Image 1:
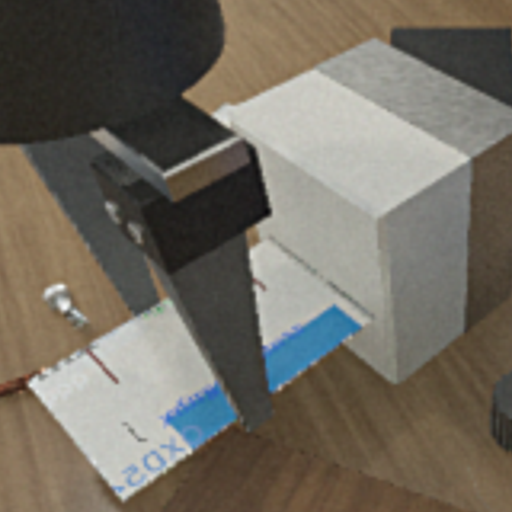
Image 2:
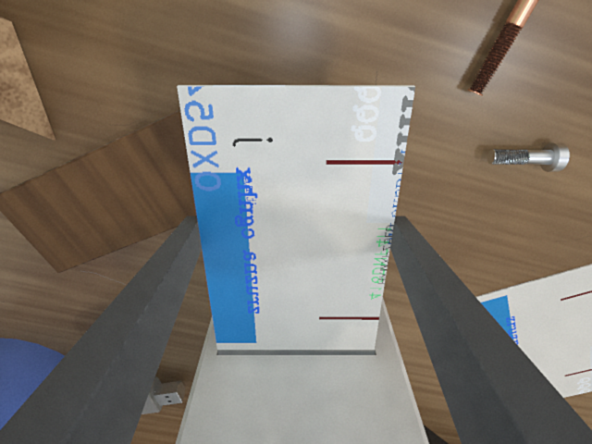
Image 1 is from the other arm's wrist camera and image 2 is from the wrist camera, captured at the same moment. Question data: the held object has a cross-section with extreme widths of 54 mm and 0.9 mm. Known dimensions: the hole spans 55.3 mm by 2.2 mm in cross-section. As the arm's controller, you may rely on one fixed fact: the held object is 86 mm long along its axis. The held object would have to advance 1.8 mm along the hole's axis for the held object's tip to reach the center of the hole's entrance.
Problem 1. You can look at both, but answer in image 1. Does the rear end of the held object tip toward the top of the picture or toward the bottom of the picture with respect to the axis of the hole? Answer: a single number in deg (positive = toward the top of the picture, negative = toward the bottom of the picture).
0
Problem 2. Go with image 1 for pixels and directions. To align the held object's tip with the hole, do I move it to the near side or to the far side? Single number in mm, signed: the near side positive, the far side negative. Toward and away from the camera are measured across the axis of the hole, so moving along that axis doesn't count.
-0.2
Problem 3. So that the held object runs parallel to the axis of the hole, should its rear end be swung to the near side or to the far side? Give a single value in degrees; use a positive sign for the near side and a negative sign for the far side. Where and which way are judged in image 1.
0
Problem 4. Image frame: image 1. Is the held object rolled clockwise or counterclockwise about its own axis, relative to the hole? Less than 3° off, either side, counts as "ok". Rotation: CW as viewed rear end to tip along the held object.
ok
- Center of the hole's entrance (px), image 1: (320, 275)
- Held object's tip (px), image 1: (316, 278)
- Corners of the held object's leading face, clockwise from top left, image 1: (269, 241), (368, 318), (368, 320), (269, 243)
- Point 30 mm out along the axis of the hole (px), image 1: (246, 324)
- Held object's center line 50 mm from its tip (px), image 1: (186, 364)
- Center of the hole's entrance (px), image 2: (296, 352)
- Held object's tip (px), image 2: (295, 349)
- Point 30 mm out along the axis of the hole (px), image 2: (296, 284)
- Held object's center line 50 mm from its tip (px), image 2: (296, 223)
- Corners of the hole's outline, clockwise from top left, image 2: (218, 349), (374, 349), (375, 355), (217, 355)
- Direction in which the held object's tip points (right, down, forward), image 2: [0.00, 0.87, 0.49]
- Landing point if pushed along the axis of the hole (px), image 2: (295, 352)
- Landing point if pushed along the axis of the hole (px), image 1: (320, 276)
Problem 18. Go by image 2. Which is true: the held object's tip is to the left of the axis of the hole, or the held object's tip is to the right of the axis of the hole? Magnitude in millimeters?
Left, 0.2 mm
